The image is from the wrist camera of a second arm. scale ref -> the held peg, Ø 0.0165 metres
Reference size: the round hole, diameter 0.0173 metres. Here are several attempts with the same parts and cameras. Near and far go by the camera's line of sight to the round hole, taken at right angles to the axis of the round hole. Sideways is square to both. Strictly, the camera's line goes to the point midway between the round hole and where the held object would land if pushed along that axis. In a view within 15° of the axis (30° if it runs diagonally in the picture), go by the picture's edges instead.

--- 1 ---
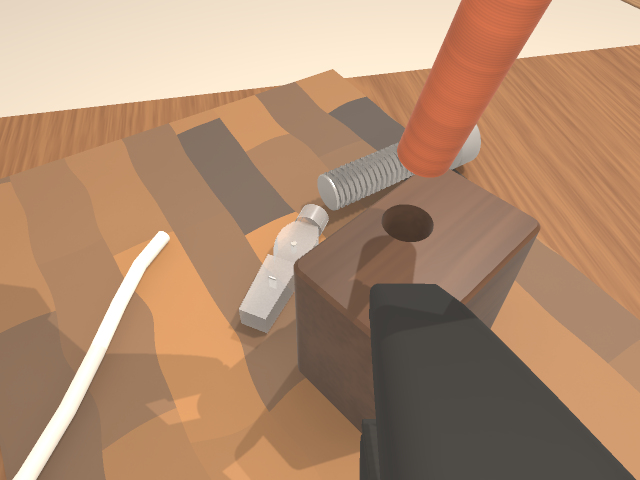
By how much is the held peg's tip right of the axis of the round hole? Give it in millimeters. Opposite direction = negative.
1
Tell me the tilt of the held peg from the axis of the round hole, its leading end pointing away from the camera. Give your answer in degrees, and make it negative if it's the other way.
10
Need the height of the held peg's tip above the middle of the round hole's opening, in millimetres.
28 mm

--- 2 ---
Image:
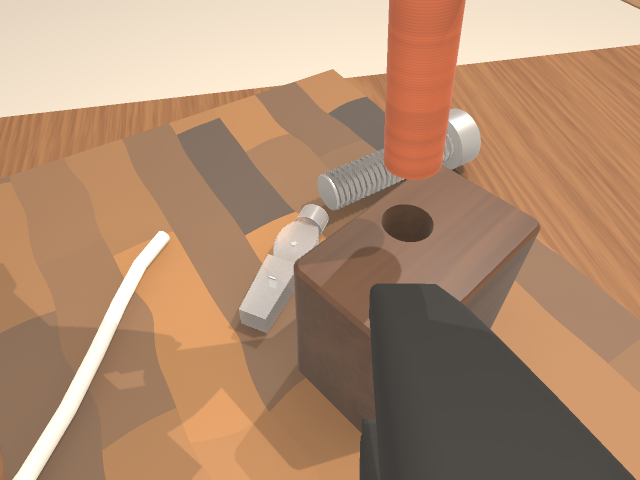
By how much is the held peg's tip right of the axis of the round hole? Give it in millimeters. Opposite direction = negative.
-2
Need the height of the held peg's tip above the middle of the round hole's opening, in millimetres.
29 mm

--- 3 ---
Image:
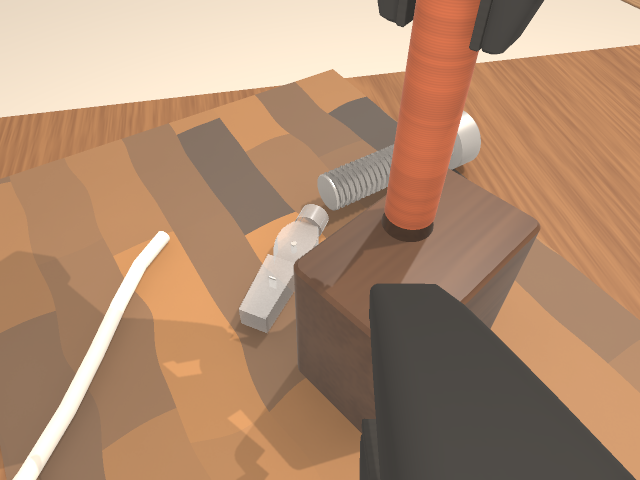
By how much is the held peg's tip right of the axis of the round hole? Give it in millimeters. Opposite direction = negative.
0
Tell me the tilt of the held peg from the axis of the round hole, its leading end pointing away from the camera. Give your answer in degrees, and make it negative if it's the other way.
0
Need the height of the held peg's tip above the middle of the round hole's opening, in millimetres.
6 mm

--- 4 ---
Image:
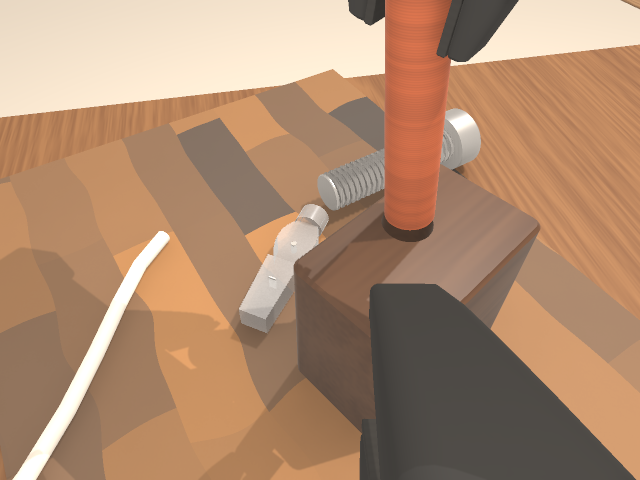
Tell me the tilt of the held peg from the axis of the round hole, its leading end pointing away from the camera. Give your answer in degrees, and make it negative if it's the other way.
0
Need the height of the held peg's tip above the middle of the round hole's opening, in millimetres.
3 mm

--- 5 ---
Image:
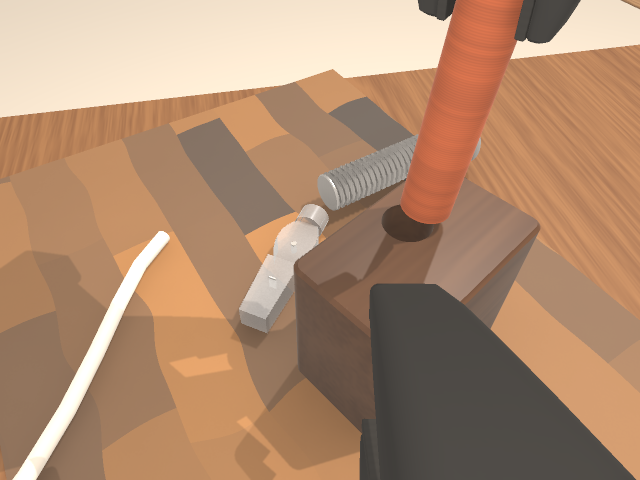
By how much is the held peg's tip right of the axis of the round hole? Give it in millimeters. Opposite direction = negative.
5
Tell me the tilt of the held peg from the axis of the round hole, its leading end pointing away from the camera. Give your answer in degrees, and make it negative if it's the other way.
-3
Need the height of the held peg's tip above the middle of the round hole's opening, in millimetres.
7 mm

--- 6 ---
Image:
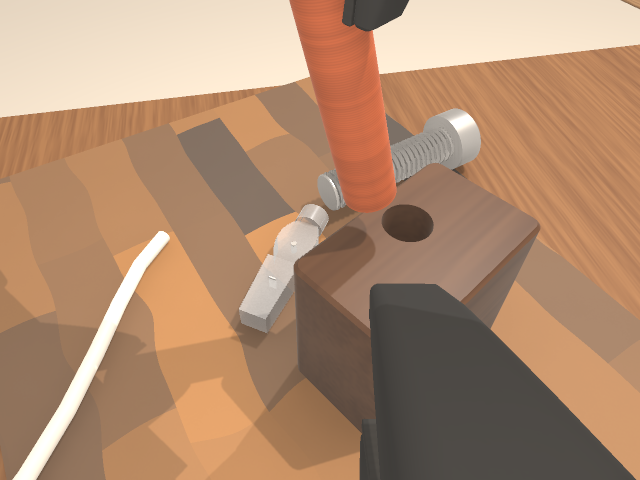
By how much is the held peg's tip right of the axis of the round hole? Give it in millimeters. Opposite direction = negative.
-13
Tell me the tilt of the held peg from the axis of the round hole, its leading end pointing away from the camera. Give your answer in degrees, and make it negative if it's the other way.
6
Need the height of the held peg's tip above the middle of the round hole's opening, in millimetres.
15 mm

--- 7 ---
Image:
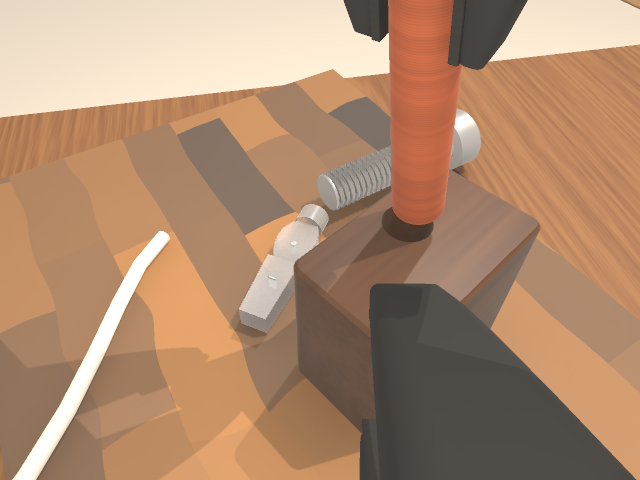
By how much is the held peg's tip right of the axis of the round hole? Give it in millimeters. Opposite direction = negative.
2
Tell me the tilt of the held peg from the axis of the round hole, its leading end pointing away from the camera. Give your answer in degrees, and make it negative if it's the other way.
10
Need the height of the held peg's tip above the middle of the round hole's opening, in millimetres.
9 mm

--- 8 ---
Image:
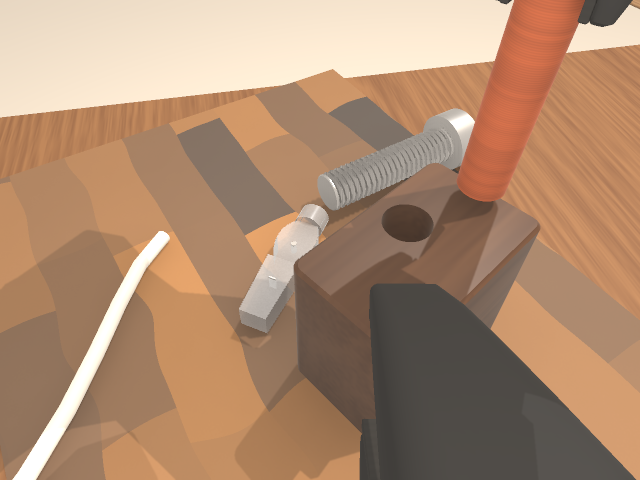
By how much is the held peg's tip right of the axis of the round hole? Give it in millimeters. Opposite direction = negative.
20
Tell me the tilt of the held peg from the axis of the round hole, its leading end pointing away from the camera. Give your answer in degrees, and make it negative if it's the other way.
1
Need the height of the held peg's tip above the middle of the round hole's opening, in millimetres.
7 mm
